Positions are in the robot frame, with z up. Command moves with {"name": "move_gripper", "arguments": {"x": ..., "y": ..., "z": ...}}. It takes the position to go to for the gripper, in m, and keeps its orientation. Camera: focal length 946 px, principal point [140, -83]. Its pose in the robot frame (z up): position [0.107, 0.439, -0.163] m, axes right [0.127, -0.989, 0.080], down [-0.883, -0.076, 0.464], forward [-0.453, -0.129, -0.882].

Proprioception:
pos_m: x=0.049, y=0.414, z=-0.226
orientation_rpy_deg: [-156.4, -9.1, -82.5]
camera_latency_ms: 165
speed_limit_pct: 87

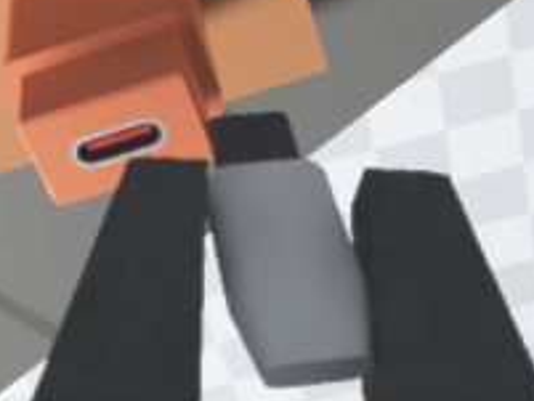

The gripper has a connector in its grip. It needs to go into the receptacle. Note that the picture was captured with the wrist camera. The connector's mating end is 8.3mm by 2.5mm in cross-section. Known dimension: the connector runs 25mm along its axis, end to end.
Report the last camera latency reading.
165 ms
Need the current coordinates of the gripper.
x=0.049, y=0.414, z=-0.226
